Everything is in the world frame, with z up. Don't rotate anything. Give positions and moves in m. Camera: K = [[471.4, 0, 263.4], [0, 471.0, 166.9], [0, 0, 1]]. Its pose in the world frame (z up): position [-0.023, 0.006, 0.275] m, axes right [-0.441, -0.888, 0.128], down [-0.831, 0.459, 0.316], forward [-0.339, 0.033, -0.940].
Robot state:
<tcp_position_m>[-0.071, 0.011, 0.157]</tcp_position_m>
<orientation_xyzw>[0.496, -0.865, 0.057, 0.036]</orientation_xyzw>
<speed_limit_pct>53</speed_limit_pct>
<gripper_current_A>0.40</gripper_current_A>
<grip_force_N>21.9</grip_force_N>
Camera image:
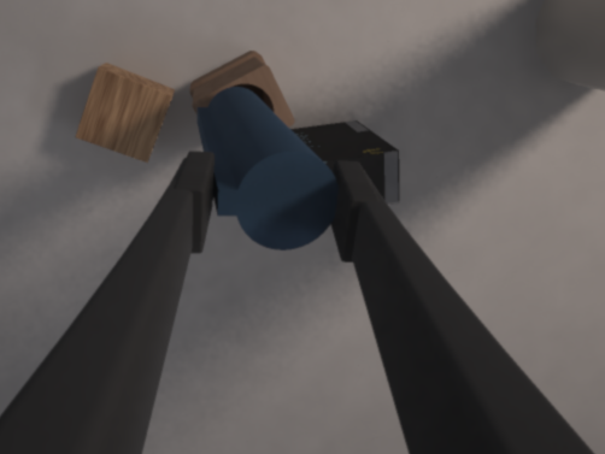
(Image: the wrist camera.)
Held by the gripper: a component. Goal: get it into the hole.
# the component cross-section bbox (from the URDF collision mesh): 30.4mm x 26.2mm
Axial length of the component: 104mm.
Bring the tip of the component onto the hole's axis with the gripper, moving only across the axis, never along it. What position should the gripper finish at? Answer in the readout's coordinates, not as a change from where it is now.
[-0.074, 0.007, 0.157]
